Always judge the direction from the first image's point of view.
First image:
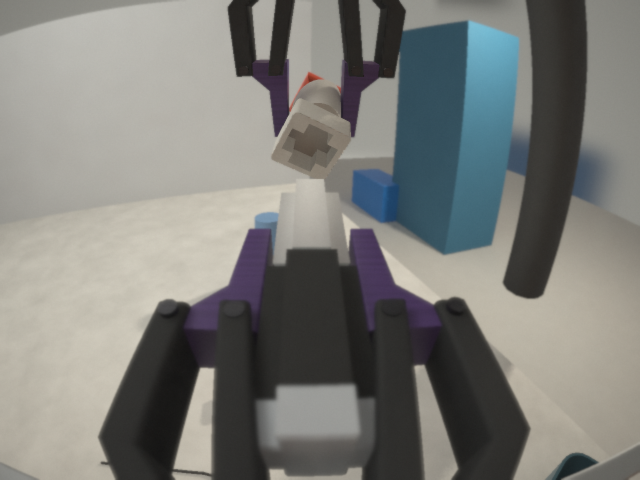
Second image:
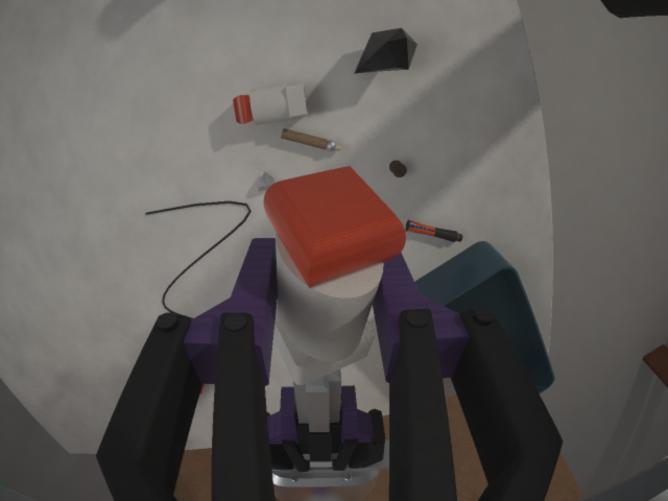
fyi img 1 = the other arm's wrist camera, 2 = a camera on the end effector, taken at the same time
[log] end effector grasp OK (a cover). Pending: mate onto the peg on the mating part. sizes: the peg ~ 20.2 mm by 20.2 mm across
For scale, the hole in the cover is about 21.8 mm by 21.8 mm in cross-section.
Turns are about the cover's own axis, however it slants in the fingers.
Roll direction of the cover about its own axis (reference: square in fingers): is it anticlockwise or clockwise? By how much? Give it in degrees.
Clockwise, 26 degrees
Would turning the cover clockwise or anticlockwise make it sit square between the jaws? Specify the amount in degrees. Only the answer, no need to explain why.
Anticlockwise, 26 degrees
